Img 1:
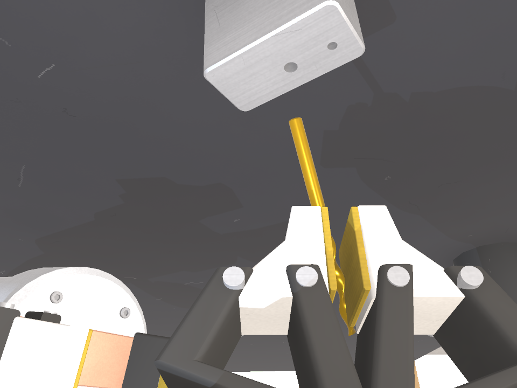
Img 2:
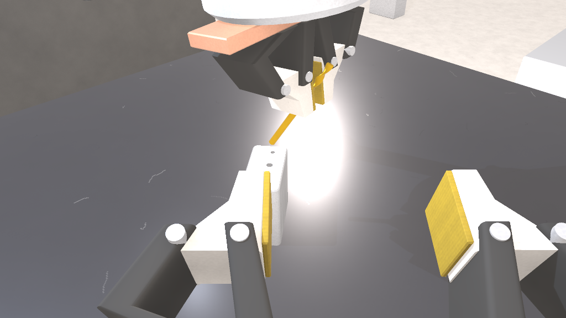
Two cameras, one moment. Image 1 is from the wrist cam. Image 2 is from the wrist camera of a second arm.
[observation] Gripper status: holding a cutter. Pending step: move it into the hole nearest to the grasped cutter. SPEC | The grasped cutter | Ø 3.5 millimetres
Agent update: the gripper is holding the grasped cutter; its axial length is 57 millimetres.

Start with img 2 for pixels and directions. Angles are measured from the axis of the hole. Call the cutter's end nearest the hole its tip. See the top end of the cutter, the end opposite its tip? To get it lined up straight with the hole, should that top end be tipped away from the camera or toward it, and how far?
Away from the camera, 11.2 degrees.

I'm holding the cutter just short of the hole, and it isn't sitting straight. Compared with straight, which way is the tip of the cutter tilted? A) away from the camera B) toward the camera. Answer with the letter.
A

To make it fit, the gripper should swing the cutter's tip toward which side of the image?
Right

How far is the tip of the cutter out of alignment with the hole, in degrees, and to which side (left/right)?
29.6 degrees, left

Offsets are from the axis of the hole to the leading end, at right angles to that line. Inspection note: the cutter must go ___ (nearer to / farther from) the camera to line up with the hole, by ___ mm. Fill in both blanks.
Farther from, 1.6 mm
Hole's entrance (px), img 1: [290, 67]
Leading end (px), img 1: [294, 118]
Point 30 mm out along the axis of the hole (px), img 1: [300, 157]
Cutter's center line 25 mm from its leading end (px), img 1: [319, 212]
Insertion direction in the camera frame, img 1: [-0.04, -0.85, 0.52]
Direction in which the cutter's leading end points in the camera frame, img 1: [-0.25, -0.97, 0.03]
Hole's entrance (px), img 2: [269, 165]
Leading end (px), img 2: [271, 142]
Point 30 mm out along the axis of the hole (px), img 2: [267, 119]
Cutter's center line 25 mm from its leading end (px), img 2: [295, 111]
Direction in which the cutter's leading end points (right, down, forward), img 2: [-0.49, 0.60, 0.63]
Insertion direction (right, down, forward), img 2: [0.01, 0.80, 0.60]
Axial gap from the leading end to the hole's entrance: 16.2 mm
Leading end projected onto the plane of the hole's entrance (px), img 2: [272, 166]
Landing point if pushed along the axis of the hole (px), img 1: [289, 73]

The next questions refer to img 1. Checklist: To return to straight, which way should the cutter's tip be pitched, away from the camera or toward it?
The tip should be pitched 30.4° away from the camera.
